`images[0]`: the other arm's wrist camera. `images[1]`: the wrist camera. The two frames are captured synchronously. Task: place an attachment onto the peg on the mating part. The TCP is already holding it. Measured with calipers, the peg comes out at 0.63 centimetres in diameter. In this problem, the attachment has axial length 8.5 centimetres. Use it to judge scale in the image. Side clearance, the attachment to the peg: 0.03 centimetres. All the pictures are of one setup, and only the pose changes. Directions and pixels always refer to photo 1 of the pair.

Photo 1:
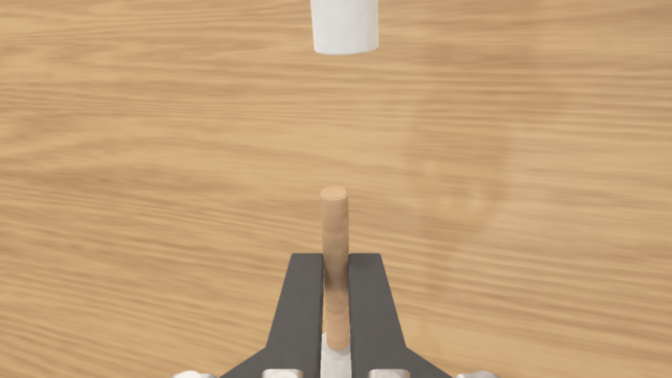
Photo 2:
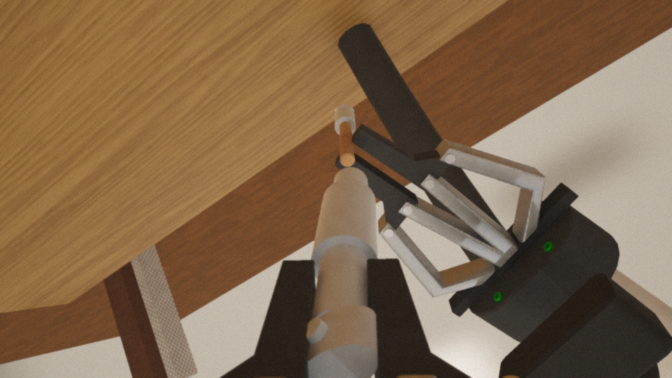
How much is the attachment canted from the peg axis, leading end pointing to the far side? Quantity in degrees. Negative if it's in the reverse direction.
-3

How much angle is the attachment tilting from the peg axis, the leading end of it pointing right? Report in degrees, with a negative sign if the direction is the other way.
2

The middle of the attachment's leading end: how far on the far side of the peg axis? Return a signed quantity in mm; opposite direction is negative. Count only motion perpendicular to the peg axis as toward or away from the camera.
1.5
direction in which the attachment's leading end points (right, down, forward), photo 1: [0.06, 0.89, 0.46]

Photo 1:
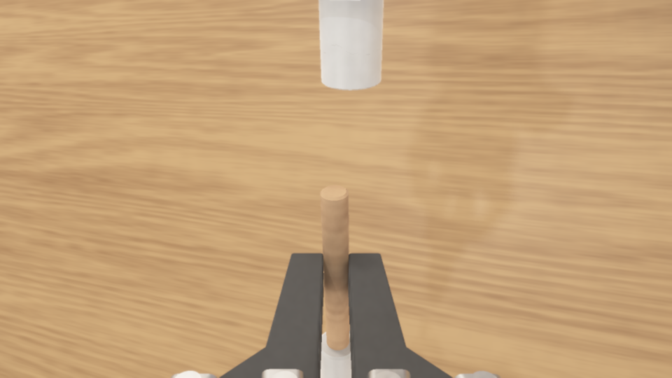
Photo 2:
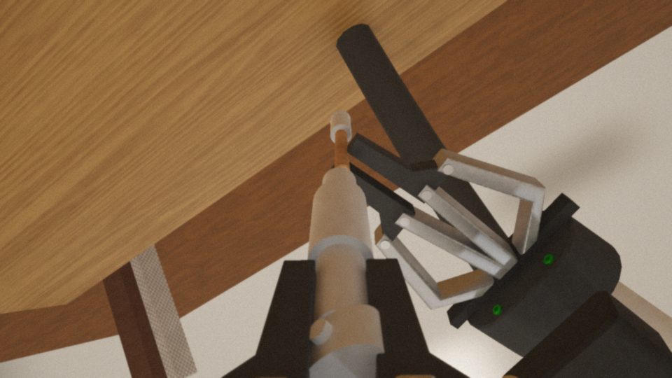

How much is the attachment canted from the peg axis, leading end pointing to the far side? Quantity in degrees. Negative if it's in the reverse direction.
0

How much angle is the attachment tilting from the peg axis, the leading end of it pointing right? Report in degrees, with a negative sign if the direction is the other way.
0

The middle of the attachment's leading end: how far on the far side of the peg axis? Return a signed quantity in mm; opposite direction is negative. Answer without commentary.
4.4
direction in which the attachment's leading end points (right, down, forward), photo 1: [0.02, 0.86, 0.50]

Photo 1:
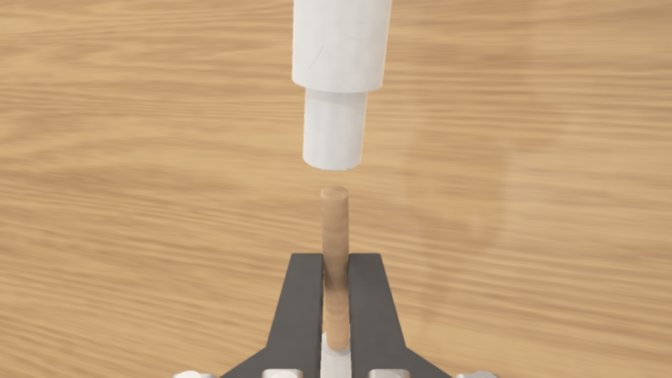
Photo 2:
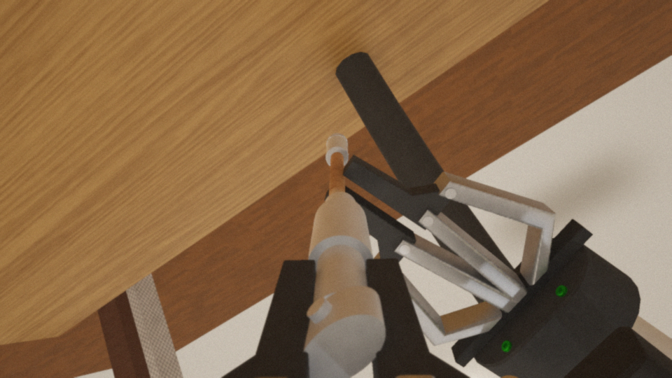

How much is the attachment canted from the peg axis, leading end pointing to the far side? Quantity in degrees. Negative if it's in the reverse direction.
-4

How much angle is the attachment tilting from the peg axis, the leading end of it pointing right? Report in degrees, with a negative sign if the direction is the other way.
-5

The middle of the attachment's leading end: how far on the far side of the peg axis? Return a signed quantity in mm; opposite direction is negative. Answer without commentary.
-1.6
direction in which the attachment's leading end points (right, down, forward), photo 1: [-0.07, 0.89, 0.45]

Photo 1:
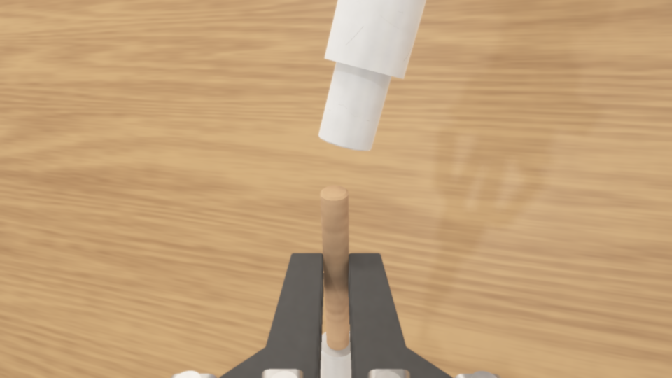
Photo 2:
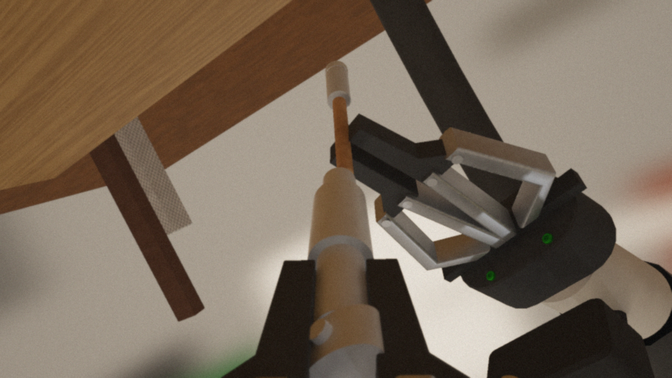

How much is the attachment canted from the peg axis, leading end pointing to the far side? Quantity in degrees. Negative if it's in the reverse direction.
-14

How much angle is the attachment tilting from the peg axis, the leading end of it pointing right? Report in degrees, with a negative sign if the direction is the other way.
-15

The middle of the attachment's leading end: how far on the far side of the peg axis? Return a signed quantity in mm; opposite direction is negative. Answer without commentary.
5.2
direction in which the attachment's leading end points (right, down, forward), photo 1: [-0.24, 0.93, 0.28]

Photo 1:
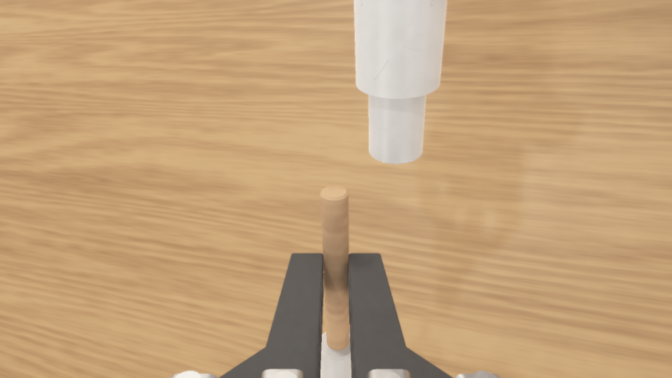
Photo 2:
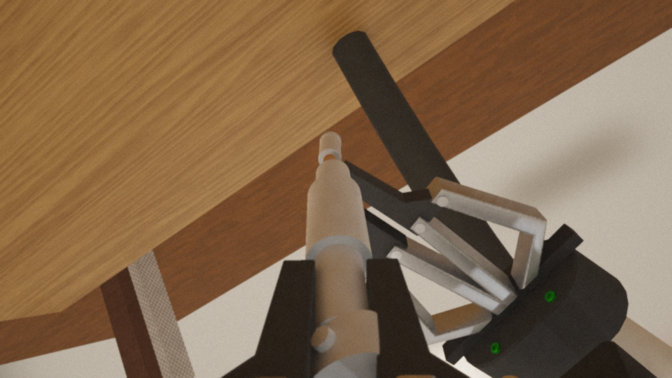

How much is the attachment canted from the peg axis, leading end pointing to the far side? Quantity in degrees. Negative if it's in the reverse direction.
4

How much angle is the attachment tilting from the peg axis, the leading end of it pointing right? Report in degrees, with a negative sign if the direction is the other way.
1

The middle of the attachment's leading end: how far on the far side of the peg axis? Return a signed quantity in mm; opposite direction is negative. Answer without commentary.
8.2
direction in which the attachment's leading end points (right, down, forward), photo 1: [0.05, 0.83, 0.56]
